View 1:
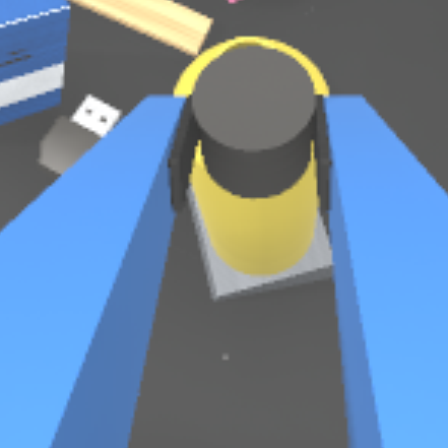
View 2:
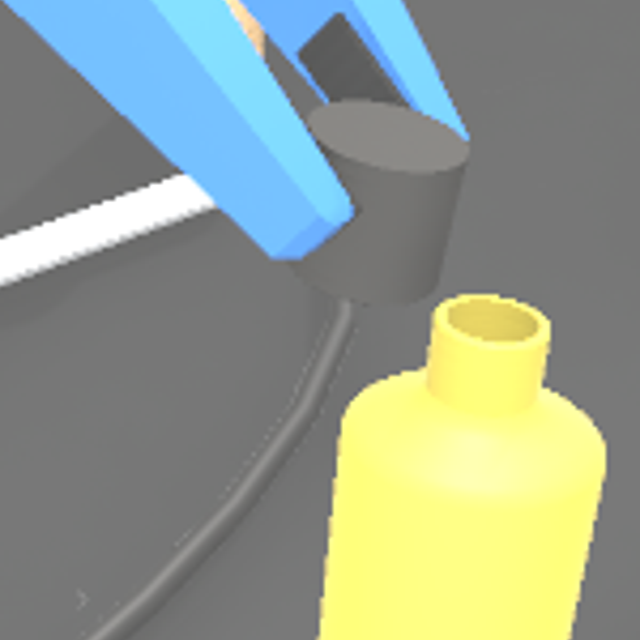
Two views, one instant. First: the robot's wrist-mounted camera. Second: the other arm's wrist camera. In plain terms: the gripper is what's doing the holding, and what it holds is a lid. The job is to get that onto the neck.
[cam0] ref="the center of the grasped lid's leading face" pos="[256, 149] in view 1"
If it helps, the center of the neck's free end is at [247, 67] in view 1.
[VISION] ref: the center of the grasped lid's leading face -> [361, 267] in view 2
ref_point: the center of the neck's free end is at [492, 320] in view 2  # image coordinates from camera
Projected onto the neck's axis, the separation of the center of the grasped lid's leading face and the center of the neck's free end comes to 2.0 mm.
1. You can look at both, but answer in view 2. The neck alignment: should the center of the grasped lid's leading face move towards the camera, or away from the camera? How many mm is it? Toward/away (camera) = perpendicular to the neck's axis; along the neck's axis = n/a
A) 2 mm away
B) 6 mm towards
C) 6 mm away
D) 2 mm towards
B
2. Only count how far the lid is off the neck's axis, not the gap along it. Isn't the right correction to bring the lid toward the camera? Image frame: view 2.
Yes
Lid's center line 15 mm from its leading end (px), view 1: [254, 105]
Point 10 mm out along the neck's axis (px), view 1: [245, 40]
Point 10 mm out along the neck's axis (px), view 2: [505, 244]
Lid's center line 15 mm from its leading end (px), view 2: [384, 155]
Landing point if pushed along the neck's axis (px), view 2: [360, 281]
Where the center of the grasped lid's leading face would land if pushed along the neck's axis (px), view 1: [257, 154]
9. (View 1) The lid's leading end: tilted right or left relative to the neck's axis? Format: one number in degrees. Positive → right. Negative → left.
-1
